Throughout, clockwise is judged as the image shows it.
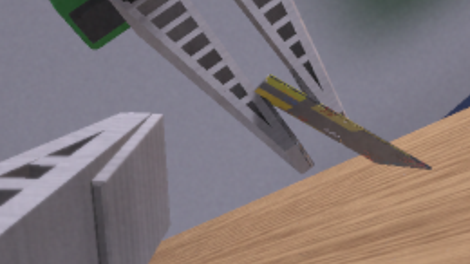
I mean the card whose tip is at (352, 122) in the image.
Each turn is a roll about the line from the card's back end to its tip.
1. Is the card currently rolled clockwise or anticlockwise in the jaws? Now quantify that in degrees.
25° anticlockwise
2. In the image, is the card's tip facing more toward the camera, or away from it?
Toward
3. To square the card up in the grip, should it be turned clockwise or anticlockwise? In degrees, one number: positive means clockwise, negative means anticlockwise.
25
